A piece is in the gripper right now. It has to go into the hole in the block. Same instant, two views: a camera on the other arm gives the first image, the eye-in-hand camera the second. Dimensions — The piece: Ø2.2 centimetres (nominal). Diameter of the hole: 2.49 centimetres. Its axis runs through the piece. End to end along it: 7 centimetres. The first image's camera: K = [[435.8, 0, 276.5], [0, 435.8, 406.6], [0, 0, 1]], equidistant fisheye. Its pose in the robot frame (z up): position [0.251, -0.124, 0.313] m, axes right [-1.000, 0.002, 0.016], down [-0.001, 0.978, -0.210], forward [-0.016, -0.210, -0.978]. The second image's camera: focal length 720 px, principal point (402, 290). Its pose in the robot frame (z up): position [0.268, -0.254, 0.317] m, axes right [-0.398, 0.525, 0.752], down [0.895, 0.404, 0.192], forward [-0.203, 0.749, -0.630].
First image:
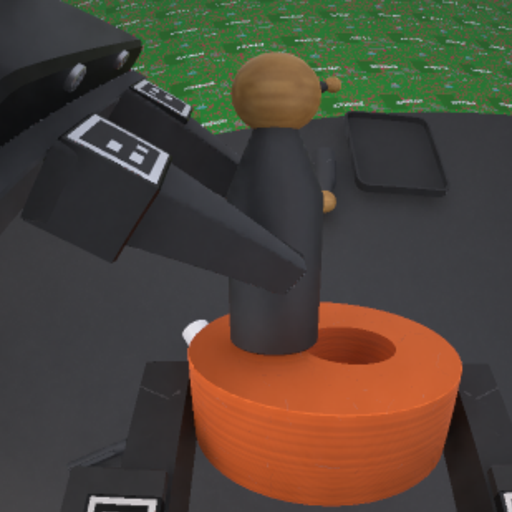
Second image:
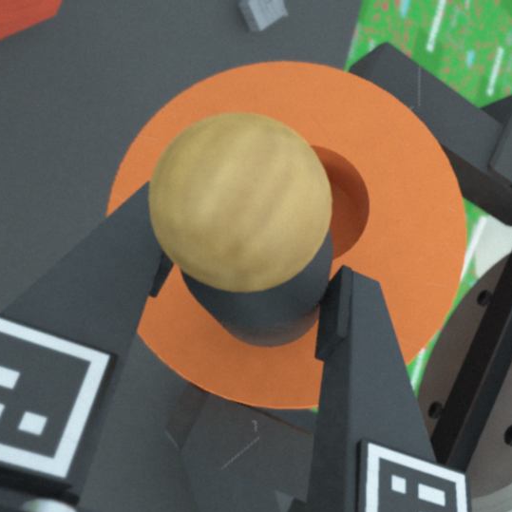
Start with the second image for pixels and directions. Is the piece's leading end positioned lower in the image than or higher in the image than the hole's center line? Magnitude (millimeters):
17.9 mm lower
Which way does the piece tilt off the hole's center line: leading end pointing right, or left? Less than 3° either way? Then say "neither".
neither
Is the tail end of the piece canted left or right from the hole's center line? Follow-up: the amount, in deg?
0°
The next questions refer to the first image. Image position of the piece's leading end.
(274, 338)
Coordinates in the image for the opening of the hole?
(348, 343)
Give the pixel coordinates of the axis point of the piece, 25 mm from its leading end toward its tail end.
(274, 240)
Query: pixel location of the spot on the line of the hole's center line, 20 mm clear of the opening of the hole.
(354, 268)
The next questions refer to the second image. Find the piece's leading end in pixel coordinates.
(268, 290)
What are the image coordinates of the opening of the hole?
(307, 204)
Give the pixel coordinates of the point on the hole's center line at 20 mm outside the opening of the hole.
(308, 171)
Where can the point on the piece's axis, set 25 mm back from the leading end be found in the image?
(261, 264)
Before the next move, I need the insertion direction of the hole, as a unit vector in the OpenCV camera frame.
[-0.13, 0.16, 0.98]
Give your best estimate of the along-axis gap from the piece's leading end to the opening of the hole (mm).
1.5
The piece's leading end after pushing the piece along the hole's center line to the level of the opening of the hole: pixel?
(269, 291)
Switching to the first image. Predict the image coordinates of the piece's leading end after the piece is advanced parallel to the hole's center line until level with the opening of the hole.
(274, 344)
